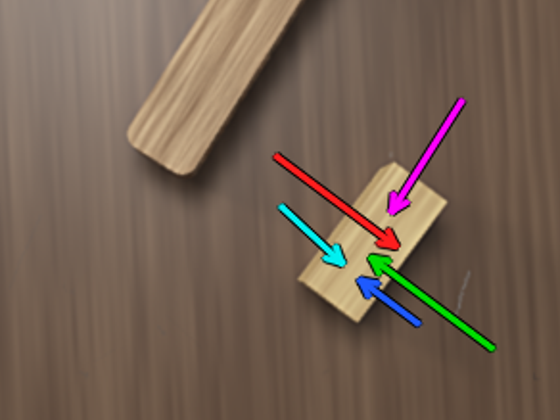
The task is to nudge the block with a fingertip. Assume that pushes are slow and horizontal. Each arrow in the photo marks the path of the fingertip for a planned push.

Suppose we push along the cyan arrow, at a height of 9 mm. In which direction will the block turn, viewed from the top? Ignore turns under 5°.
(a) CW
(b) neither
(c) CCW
c
